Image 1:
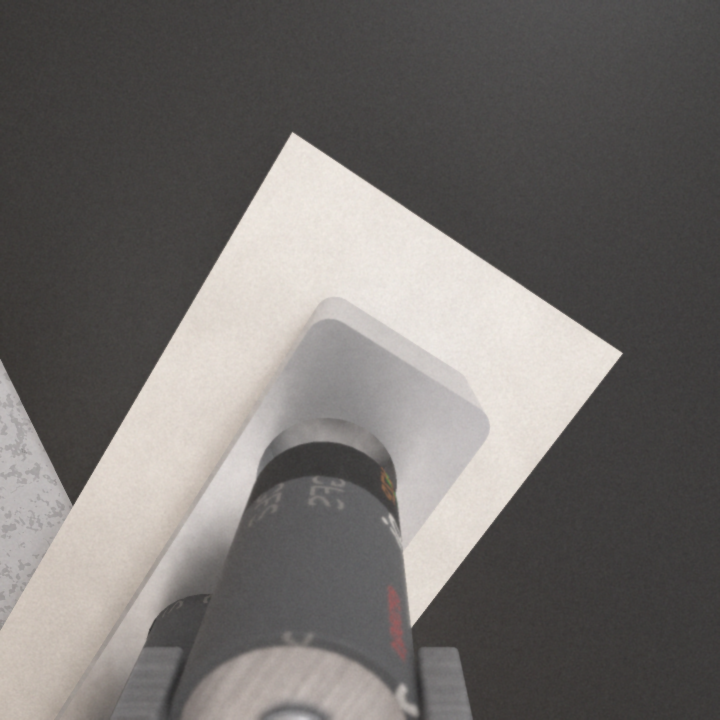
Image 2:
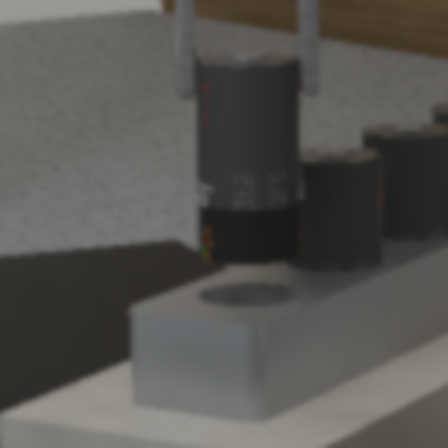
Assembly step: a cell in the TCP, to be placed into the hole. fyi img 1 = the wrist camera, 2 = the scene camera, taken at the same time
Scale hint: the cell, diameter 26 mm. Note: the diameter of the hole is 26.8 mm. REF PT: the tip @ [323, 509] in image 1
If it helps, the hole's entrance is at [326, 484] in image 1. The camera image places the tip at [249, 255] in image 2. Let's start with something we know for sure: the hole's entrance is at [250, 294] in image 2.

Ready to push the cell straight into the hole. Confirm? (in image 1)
Yes. It's lined up and straight, so push it straight in.
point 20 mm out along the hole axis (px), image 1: [320, 539]
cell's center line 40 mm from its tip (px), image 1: [302, 674]
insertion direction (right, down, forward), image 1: [0.00, -0.25, 0.97]
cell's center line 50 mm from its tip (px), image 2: [247, 59]
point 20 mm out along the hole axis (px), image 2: [249, 217]
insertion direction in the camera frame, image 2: [0.03, 0.98, 0.18]
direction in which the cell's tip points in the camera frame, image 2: [0.02, 0.98, 0.18]
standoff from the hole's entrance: 10.2 mm
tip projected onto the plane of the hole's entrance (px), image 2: [250, 294]
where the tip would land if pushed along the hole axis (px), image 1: [326, 484]
